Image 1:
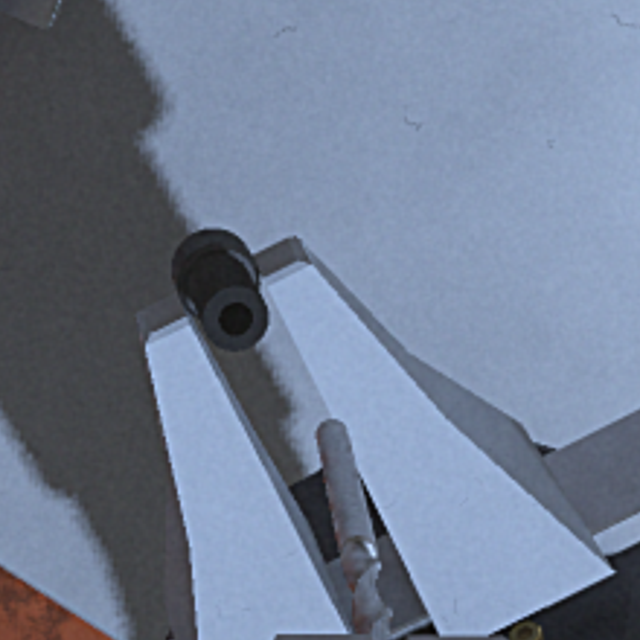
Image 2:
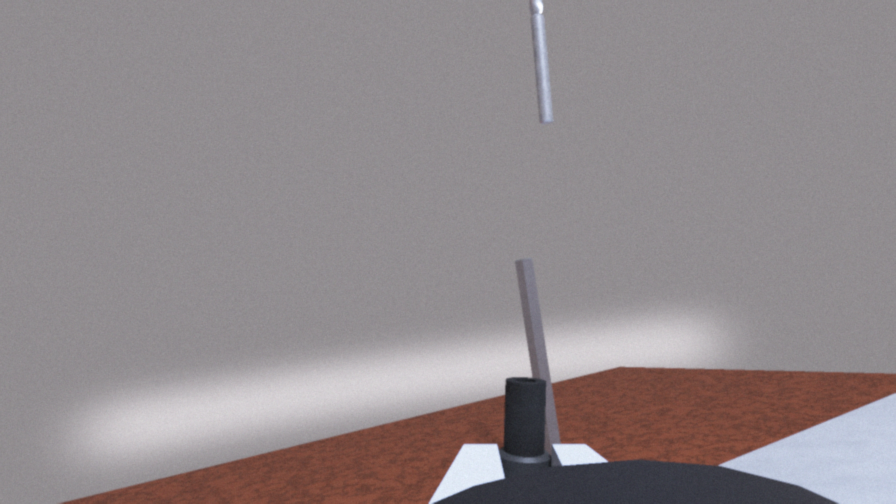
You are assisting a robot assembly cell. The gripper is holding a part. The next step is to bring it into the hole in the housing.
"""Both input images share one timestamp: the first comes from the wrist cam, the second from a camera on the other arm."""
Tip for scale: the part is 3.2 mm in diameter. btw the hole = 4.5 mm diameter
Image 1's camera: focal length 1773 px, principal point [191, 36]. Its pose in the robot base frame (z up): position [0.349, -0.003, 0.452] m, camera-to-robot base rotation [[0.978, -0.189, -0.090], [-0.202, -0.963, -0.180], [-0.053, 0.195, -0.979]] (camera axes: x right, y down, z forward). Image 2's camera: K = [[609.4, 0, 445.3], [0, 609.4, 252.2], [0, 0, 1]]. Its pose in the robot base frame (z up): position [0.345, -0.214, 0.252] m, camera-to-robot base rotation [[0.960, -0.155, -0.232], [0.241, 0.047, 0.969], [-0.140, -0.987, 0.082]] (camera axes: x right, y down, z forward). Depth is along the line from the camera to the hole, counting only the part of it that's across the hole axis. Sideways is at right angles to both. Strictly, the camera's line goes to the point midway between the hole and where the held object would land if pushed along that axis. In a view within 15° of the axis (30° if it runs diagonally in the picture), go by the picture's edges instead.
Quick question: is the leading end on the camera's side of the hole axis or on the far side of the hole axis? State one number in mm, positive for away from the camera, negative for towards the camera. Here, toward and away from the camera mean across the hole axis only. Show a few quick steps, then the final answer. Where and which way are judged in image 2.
Image 2: leading end at [546, 123], hole at [525, 380]
Image 1: leading end at [331, 433], hole at [235, 319]
Let g be the gap along the axis, d the offset away from image 2's camera, and s the offset to the right in image 2
s ≈ 2.9 mm
In image 2 it looks 58.1 mm out along the axis: 0.99 g + 0.16 d = 58.1
In image 1 it looks 13.8 mm out along the axis: 0.34 g - 0.93 d + 0.11 s = 13.8
Solving: g = 57.6 mm, d = 6.6 mm
=> +6.6
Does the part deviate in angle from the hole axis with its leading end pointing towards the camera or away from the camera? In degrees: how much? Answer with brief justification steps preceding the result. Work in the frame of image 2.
If it were straight, the part would be seen about 104° from end-on
It's seen about 105° from end-on
Its tail end leans 105 - 104 = 1° away from the camera, so its leading end points towards the camera
=> towards, 1 deg
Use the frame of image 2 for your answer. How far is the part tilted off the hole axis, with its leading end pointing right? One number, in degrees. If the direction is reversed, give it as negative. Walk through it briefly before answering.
Leading end at [546, 123]
20 mm back along its center line: [539, 38]
If it were straight, that would be at [548, 37]
The difference has a component of 9.7 px left
At about 4.38 px/mm, that's 9.7 / 4.38 = 2.2 mm
Its tail end leans asin(2.2 / 20) = 6° that way, so its leading end points right
=> +6
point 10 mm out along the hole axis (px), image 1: [247, 344]
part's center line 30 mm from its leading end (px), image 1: [365, 582]
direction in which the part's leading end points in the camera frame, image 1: [-0.01, -0.18, 0.98]
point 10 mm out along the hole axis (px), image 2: [527, 333]
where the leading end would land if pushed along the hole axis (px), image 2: [539, 376]
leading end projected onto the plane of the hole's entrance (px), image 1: [242, 264]
